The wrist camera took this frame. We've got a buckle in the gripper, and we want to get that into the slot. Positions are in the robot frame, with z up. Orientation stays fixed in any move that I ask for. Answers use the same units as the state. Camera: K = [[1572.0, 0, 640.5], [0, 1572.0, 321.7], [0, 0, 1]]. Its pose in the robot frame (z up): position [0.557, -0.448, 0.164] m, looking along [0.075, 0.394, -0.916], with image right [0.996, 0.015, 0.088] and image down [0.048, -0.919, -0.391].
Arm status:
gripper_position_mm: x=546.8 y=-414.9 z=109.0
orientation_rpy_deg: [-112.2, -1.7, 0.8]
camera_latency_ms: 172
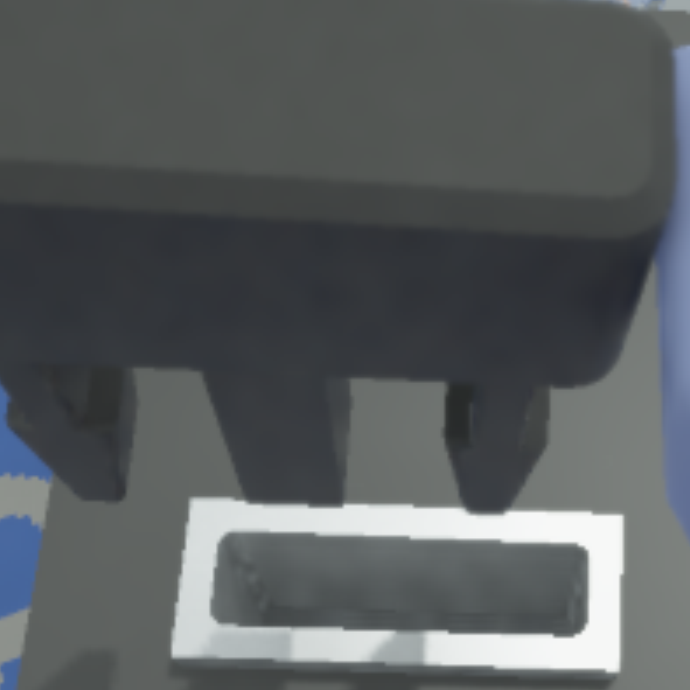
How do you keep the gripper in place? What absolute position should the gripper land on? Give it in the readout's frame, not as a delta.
x=546.8 y=-414.9 z=109.0
